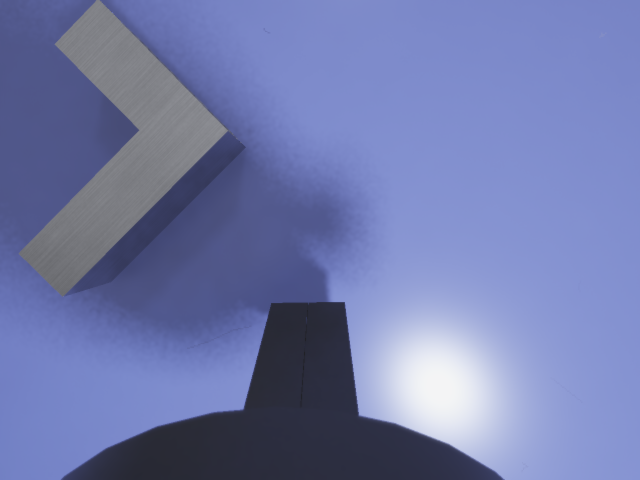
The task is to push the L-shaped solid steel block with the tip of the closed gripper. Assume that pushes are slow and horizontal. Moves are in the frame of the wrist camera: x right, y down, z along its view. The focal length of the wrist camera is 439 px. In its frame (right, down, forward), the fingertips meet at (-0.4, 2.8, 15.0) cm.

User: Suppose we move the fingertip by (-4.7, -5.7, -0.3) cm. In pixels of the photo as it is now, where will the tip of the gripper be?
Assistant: (168, 153)

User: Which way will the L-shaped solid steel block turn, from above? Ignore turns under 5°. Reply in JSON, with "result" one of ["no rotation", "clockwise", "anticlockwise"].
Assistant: {"result": "anticlockwise"}
